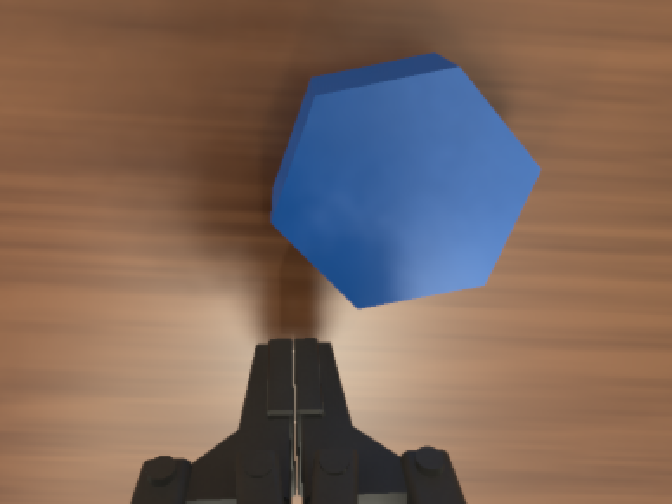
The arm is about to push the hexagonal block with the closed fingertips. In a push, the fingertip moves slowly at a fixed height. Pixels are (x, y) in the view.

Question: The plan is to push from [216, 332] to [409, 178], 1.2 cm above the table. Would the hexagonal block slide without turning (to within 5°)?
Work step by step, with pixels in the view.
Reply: In the view, it goes mostly right.
The center of mass is at [396, 179]. Projected to the push's height, it's at [399, 185].
The push's line passes through the center of mass.
Pushing right, through the center of mass, slides it with almost no turn.
Answer: Yes.
